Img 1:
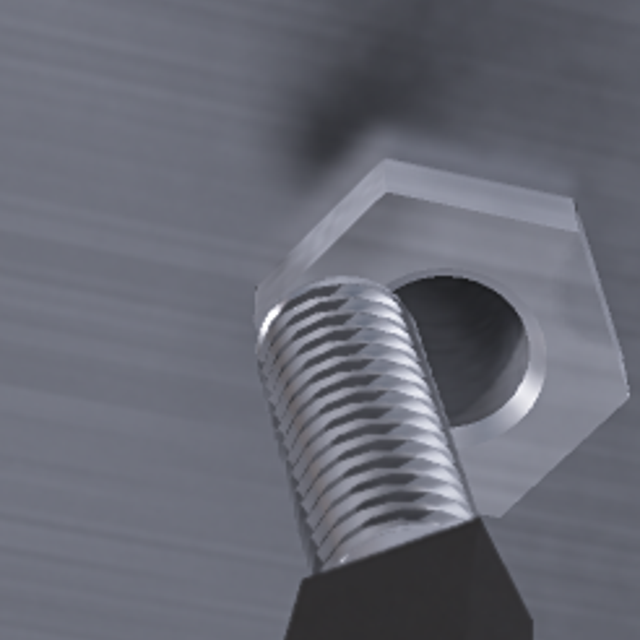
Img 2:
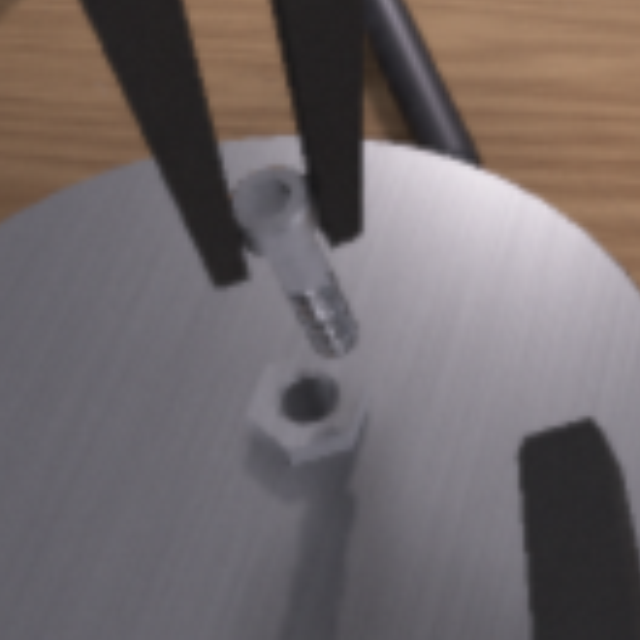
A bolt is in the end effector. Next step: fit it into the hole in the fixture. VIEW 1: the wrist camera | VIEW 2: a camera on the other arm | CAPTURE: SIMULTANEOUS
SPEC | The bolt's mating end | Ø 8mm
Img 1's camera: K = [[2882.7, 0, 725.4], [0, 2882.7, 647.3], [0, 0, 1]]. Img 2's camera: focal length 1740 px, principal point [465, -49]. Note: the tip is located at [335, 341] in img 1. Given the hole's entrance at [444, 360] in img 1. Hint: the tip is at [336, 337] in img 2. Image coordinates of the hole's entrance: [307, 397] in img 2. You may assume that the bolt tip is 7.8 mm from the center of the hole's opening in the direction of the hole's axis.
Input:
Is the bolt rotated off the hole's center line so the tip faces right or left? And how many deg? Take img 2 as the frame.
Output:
8° right
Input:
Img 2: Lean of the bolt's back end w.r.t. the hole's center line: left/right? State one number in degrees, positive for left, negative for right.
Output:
8
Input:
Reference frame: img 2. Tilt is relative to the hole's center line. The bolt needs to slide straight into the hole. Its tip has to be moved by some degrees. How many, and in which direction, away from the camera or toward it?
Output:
7 degrees, toward the camera.
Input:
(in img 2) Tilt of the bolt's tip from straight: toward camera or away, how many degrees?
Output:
Away, 7°
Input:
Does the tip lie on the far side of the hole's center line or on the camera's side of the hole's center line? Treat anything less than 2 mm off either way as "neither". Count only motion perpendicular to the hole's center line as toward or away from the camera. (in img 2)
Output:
Far side
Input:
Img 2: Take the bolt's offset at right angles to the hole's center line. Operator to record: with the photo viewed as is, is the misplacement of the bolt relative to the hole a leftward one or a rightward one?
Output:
Rightward
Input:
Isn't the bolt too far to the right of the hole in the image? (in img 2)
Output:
Yes
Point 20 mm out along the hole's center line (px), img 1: [457, 563]
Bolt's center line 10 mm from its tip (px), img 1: [370, 461]
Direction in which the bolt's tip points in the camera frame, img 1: [-0.26, -0.63, 0.73]
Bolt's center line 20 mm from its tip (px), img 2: [303, 271]
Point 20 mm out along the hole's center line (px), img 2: [289, 316]
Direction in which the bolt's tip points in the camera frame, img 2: [0.19, 0.65, 0.73]
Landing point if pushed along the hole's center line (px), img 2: [341, 367]
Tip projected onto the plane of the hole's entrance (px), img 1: [335, 270]
